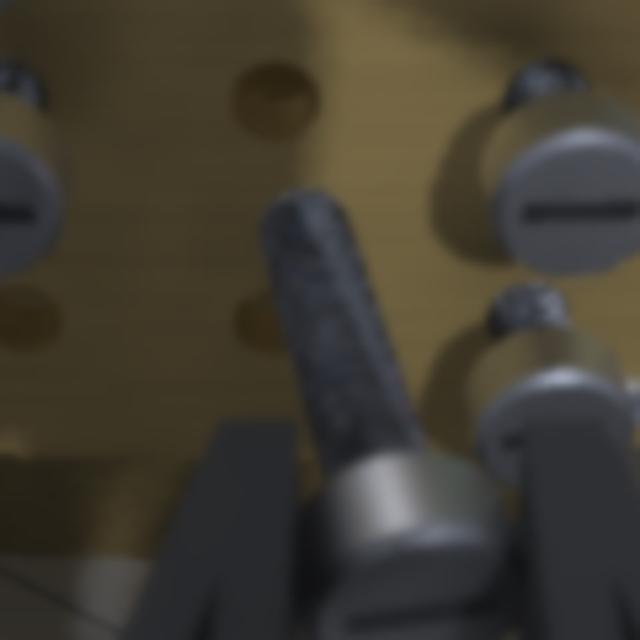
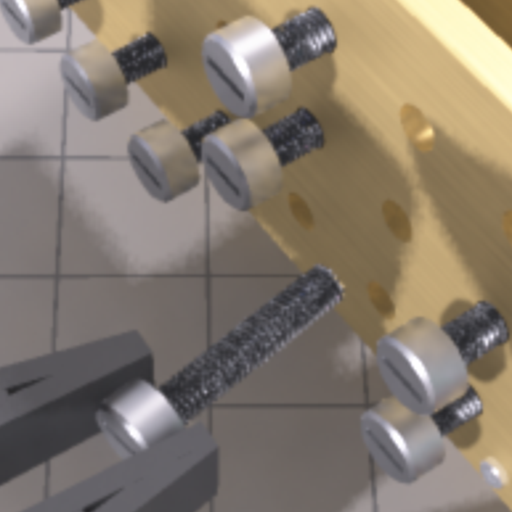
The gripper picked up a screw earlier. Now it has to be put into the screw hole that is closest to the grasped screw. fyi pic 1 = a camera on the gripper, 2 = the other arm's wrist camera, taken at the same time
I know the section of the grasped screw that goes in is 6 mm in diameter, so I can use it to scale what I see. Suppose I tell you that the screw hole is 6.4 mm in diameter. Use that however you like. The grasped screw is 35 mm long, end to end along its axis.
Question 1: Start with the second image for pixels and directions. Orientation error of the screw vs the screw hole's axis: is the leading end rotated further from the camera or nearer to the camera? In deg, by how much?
further, 3 deg
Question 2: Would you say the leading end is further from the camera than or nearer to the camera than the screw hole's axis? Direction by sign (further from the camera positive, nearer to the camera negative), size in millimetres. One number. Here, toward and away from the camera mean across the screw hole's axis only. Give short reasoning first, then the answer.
The second image: leading end at (329, 282), screw hole at (397, 221)
The first image: leading end at (303, 223), screw hole at (275, 101)
Let g be the gap along the axis, d the offset away from the second image's camera, and s the offset downward in the second image
s ≈ 2.3 mm
In the second image it looks 11.5 mm out along the axis: 0.89 g + 0.45 d = 11.5
In the first image it looks 7.9 mm out along the axis: 0.49 g + 0.77 d + 0.41 s = 7.9
Solving: g = 12.3 mm, d = 1.2 mm
=> 1.2
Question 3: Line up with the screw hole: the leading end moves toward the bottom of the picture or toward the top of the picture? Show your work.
Leading end at (329, 282), screw hole at (397, 221)
Gap along the axis ≈ 12.3 mm
Pushed straight in, it lands at (403, 238)
Its miss has a component of 17.7 px toward the bottom of the picture
Scale that way ≈ 7.53 px/mm
Offset = 17.7 / 7.53 = 2.4 mm
=> up
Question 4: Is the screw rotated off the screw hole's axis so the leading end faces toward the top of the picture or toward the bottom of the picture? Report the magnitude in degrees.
up, 7 deg
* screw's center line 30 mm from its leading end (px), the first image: (400, 544)
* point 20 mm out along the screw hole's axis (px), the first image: (280, 265)
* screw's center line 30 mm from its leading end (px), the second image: (156, 418)
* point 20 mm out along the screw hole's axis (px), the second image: (275, 292)
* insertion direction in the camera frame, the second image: [0.80, -0.48, 0.34]
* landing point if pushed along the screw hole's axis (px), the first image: (297, 127)
